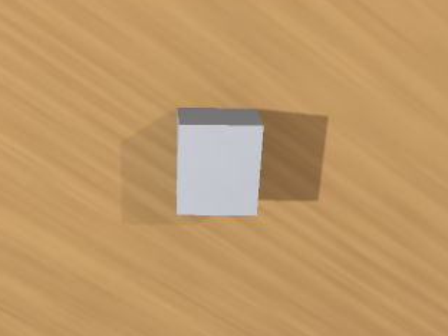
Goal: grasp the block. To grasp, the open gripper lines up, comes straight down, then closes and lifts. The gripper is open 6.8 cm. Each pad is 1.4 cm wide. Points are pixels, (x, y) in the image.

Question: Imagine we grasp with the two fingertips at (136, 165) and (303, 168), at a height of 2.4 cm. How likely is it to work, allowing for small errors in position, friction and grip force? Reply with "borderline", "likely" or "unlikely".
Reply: borderline
